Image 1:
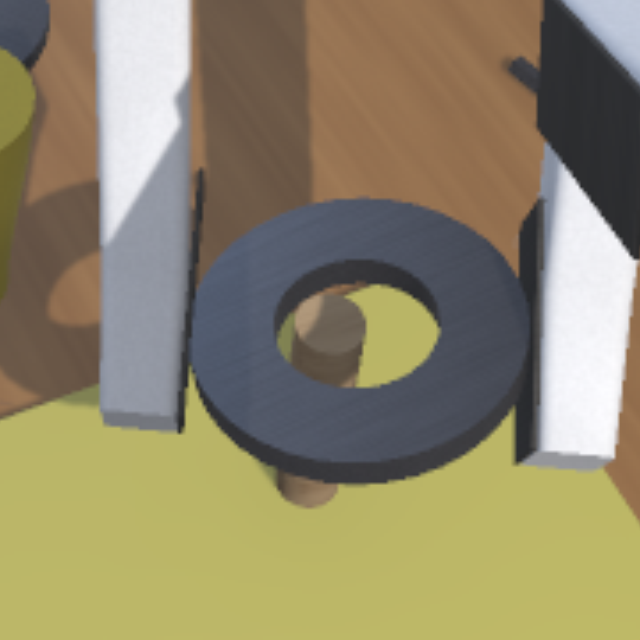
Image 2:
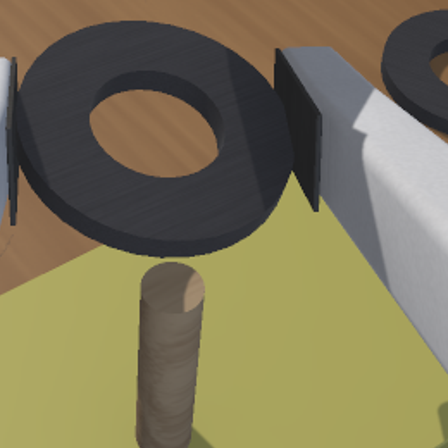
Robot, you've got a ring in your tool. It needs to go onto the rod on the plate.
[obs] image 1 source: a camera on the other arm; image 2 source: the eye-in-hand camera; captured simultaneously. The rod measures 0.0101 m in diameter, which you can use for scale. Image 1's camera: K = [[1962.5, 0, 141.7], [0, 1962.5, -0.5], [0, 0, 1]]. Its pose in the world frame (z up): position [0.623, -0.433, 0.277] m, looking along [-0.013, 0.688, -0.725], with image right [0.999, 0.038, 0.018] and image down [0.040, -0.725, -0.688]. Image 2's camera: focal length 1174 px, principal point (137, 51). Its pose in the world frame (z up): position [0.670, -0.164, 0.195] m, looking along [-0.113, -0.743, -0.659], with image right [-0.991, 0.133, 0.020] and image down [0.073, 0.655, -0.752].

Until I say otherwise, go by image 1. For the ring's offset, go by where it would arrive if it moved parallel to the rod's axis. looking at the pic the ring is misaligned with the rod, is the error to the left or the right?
to the right

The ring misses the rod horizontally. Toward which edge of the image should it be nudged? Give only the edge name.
left

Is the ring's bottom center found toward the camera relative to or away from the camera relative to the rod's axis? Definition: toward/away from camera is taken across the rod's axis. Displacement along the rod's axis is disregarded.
toward

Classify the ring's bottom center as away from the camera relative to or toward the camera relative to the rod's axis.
toward

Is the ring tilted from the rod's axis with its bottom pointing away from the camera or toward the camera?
toward

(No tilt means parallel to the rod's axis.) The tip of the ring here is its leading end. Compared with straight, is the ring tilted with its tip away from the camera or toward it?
It's tilted with its tip toward the camera.
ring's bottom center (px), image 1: (358, 345)
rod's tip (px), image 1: (330, 323)
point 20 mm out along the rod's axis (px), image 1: (343, 237)
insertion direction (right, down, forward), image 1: [-0.02, 0.69, 0.73]
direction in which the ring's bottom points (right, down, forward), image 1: [0.13, 0.76, 0.64]
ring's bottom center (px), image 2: (151, 141)
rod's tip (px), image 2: (172, 287)
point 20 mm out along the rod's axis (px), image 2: (178, 201)
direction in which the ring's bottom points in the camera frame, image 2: [-0.19, 0.68, 0.71]
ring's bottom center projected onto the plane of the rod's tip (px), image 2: (148, 214)
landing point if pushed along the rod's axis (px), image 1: (346, 417)
